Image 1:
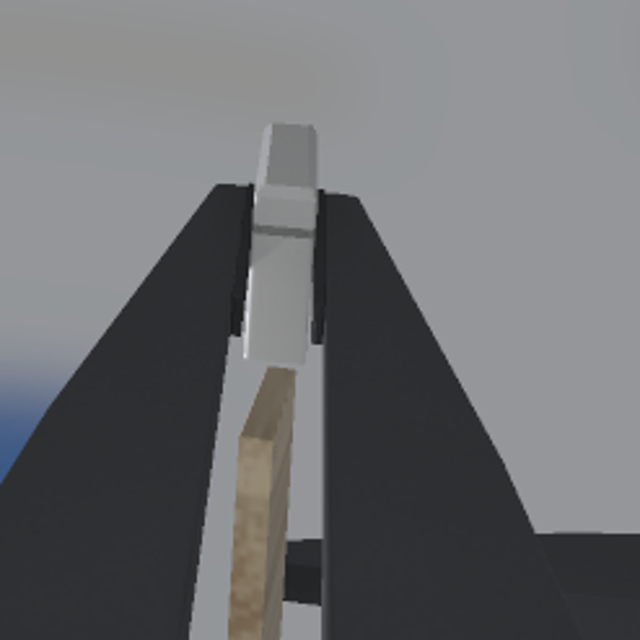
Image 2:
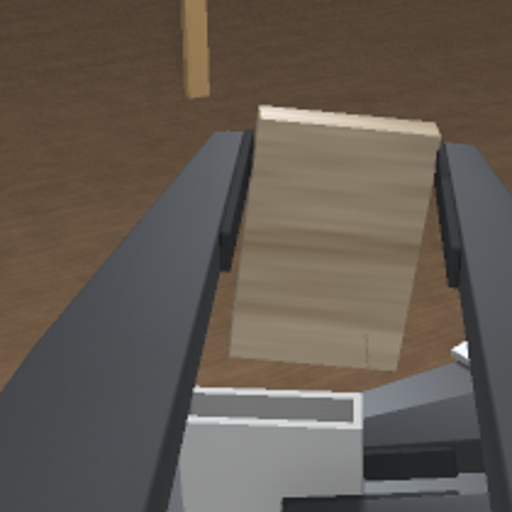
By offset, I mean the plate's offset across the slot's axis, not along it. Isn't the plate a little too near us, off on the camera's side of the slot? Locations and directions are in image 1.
Yes

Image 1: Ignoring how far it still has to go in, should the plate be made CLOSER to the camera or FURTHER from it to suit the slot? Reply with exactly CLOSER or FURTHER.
FURTHER

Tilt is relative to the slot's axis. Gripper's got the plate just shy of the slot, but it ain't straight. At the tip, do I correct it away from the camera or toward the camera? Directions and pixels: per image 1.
Toward
